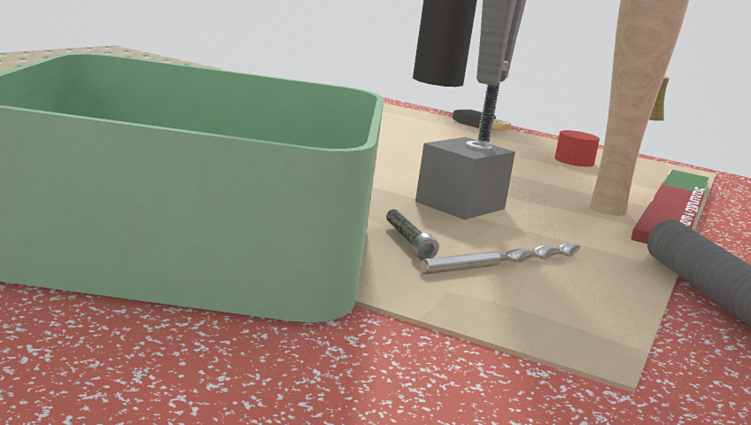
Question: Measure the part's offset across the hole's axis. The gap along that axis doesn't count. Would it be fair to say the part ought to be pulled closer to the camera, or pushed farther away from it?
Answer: pulled
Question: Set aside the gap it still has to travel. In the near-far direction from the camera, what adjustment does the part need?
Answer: Move it nearer the camera.
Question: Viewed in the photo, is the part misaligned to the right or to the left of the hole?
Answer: Right
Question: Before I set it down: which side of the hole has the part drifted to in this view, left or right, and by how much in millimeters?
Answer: Right, 2 millimeters
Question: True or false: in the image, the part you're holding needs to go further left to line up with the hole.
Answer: True
